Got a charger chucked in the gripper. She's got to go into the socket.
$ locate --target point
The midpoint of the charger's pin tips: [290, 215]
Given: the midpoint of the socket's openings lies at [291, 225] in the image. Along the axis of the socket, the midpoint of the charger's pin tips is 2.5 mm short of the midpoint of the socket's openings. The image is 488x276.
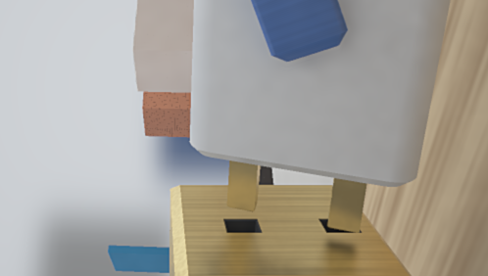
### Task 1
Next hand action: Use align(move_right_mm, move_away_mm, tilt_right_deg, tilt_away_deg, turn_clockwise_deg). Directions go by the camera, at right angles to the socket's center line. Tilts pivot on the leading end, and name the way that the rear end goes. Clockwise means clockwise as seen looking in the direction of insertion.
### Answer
align(0.2, 0.1, 0, 0, -21)

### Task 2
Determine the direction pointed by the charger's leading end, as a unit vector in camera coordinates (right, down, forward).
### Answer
[-0.01, 0.95, 0.30]

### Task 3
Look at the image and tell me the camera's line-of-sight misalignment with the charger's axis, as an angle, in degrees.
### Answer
59

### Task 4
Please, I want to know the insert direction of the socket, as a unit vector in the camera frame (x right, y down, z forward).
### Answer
[0.00, 0.96, 0.29]

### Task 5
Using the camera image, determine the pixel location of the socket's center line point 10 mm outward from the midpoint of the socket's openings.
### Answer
[294, 186]

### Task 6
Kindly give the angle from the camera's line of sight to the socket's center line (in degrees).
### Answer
58

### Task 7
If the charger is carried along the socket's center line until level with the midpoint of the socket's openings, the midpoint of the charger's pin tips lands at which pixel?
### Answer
[289, 225]

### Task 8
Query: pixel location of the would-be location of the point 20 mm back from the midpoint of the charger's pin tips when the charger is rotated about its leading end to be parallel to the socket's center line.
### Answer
[298, 133]
